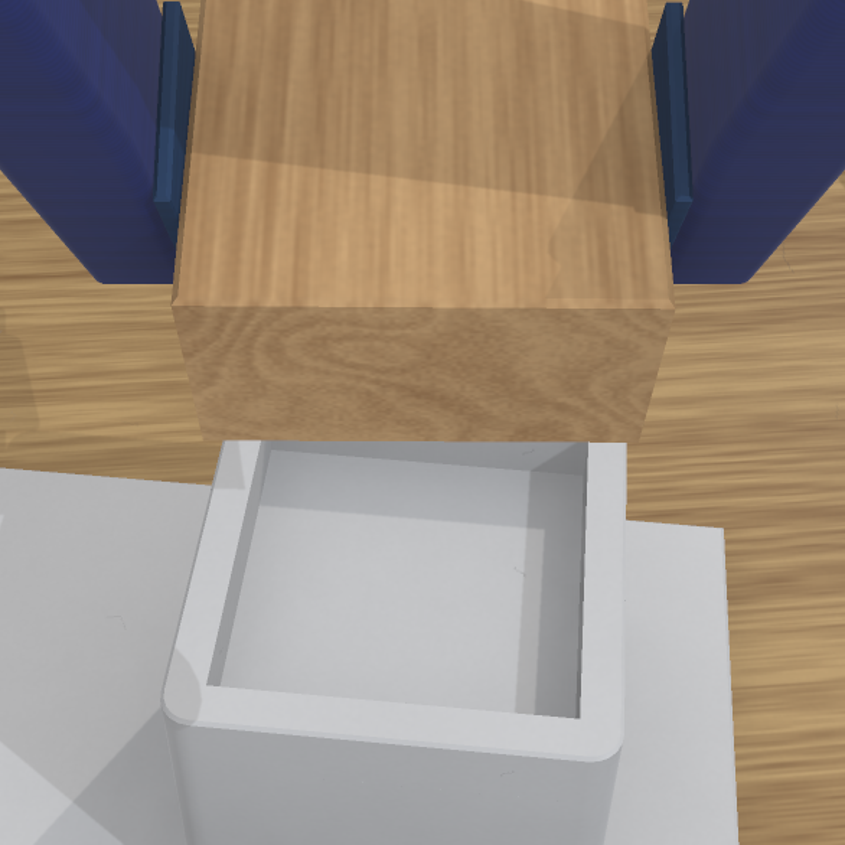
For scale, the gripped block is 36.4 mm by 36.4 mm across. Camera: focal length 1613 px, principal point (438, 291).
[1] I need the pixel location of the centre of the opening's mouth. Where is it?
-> (411, 551)

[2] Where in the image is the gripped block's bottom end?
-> (421, 261)

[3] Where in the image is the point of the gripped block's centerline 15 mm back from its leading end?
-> (423, 162)

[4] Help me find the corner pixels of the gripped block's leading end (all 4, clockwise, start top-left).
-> (236, 103), (607, 107), (631, 439), (210, 437)

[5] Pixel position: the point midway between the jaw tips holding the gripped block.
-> (423, 194)

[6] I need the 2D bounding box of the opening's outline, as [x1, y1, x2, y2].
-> [206, 408, 588, 719]

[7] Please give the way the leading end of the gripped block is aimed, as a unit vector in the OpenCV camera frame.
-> [-0.02, 0.52, 0.85]

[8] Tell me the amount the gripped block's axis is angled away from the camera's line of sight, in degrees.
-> 33°

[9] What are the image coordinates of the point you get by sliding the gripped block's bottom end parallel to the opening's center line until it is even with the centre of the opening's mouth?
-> (416, 589)

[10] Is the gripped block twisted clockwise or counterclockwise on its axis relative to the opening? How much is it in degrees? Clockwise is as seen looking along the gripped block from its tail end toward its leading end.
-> Counterclockwise, 6°

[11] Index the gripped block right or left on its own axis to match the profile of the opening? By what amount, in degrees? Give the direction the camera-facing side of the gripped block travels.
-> Left, 6°

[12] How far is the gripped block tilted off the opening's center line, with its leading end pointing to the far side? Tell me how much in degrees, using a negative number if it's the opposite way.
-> +15

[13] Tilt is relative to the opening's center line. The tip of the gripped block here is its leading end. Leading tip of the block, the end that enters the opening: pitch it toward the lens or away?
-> Toward the lens

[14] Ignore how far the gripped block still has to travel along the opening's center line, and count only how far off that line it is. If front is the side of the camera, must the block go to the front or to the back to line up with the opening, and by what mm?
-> To the back, 5 mm.

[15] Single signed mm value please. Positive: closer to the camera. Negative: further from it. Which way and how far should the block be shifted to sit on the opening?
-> -5

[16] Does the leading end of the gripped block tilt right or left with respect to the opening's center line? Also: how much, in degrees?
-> 0°
